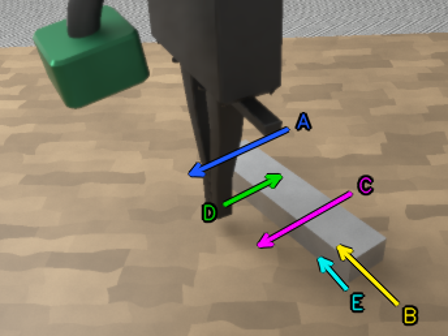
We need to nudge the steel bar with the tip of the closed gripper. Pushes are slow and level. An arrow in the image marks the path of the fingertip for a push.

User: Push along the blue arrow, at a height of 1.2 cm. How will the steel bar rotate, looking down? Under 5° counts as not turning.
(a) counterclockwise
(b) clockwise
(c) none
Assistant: a
